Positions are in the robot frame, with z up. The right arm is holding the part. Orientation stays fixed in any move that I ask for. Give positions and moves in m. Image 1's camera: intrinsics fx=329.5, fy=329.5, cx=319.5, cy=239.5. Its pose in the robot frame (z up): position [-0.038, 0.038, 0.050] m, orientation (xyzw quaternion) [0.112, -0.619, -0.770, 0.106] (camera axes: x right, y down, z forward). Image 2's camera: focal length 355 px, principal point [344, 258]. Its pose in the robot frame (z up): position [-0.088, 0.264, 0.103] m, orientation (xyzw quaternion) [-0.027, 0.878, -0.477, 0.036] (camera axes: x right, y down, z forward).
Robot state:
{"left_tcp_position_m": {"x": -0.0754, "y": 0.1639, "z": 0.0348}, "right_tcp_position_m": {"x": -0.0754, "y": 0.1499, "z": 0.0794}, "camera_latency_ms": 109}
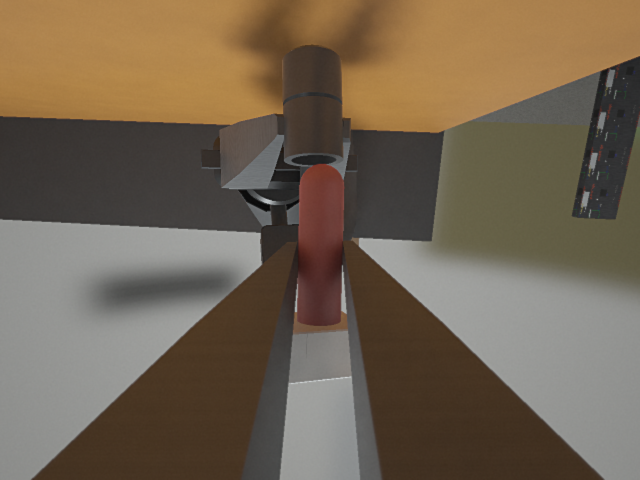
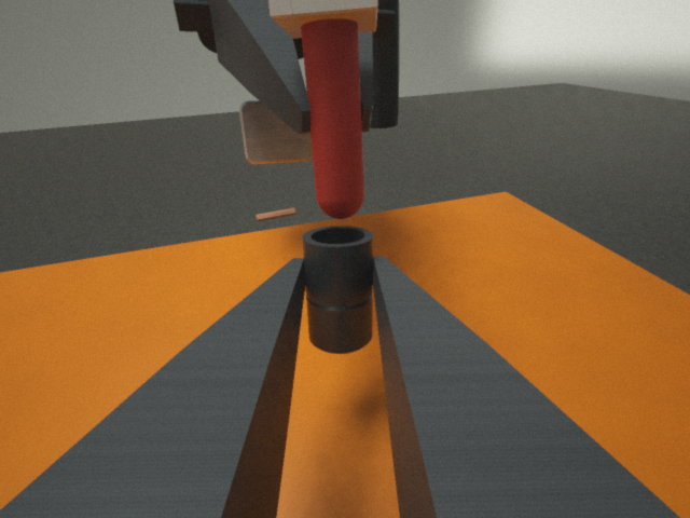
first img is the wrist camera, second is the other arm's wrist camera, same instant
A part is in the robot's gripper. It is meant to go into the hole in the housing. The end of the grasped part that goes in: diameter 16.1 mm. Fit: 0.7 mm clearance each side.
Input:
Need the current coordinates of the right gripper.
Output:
{"x": -0.0754, "y": 0.1499, "z": 0.0794}

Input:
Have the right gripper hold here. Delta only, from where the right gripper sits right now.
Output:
{"x": 0.0000, "y": 0.0000, "z": 0.0000}

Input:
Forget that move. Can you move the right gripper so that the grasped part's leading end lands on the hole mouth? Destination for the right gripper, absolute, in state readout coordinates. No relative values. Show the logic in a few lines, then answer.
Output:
Now at {"x": -0.0754, "y": 0.1499, "z": 0.0794}
Move by {"x": 0.0004, "y": 0.0096, "z": -0.0016}
x: -0.0754 + 0.0004 = -0.0750
y: 0.1499 + 0.0096 = 0.1595
z: 0.0794 - 0.0016 = 0.0778
So: {"x": -0.0750, "y": 0.1595, "z": 0.0778}

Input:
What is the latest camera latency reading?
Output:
109 ms
